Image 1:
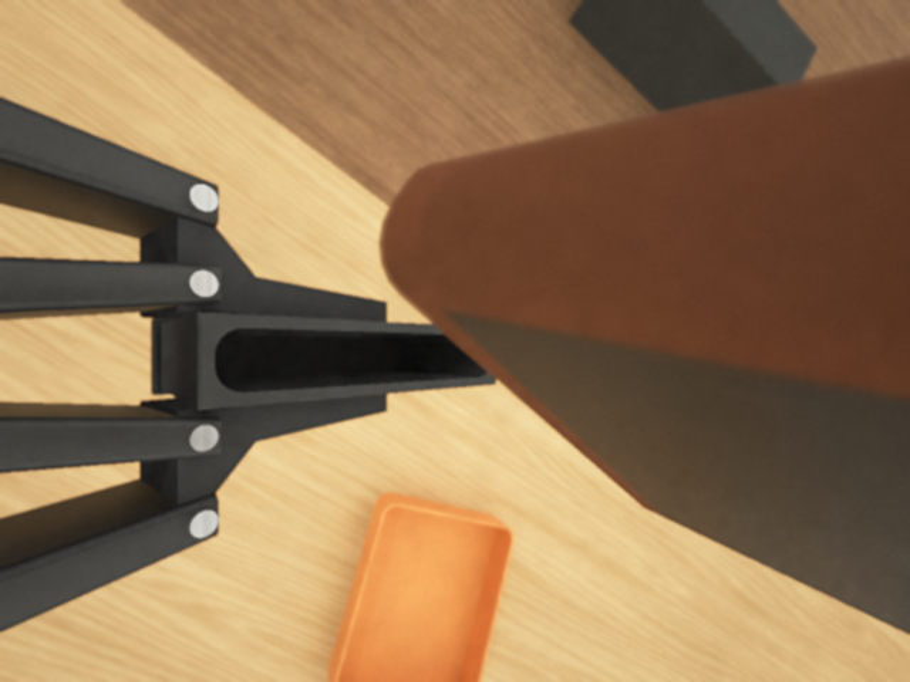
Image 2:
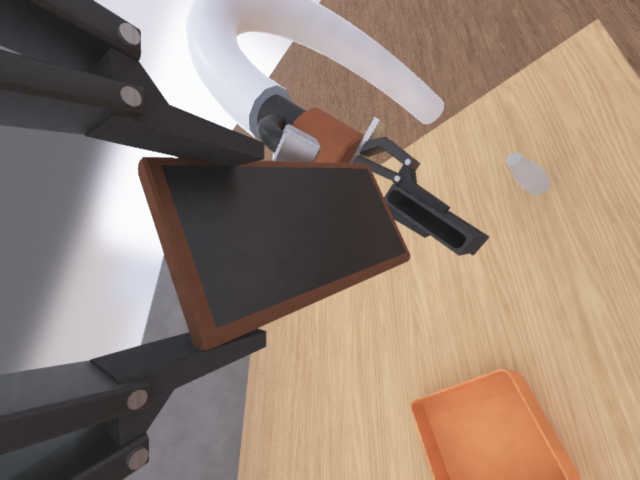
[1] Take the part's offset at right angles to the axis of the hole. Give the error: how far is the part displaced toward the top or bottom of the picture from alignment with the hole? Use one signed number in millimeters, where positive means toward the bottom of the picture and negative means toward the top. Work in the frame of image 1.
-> +4.8 mm
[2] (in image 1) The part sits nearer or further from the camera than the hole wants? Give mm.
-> Nearer, 6.0 mm.
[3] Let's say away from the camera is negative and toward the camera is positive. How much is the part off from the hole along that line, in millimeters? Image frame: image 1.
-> +6.0 mm
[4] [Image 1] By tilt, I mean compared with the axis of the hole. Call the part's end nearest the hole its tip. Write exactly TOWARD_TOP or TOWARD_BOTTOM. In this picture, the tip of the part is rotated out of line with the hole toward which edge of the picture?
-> TOWARD_TOP
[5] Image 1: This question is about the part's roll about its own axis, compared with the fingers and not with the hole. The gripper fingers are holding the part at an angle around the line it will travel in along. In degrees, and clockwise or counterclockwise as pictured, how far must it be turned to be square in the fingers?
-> 22 degrees, clockwise
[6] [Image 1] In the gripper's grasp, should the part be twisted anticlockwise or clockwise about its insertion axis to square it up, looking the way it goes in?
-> Clockwise
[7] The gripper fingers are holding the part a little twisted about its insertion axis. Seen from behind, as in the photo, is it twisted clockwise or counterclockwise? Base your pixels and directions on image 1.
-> Counterclockwise
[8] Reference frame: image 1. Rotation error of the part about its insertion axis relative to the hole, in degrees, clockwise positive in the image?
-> +30
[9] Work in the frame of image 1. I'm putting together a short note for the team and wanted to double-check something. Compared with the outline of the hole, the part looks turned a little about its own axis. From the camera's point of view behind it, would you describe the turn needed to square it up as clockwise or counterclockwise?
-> Counterclockwise
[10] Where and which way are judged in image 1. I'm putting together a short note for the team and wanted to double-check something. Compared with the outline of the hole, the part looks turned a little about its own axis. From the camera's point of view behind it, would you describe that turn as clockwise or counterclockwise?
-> Clockwise
